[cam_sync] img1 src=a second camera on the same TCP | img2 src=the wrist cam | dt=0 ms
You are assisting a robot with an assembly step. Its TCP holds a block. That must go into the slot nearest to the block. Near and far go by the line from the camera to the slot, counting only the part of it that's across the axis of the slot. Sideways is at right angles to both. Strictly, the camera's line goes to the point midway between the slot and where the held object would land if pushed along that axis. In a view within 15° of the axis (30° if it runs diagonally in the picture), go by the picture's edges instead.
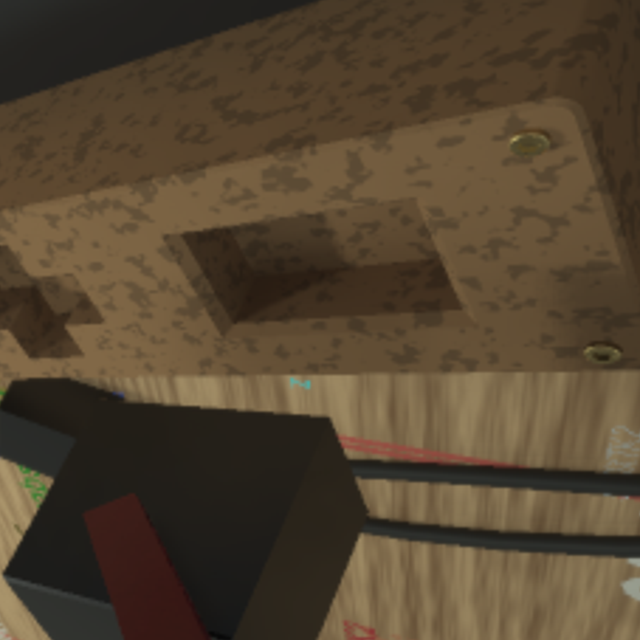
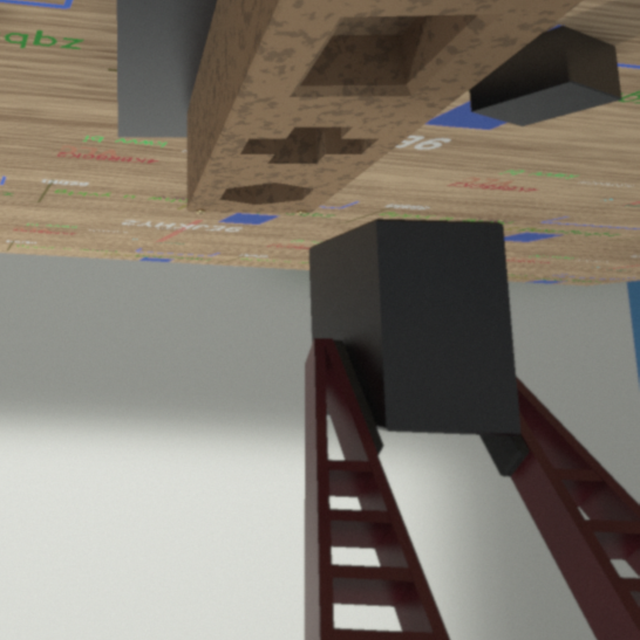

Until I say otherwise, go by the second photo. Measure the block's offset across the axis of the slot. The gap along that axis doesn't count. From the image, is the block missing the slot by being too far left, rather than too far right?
No
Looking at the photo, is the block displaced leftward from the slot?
No
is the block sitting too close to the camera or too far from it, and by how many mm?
too far from the camera, 1.1 mm
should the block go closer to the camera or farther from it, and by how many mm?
closer to the camera, 1.1 mm
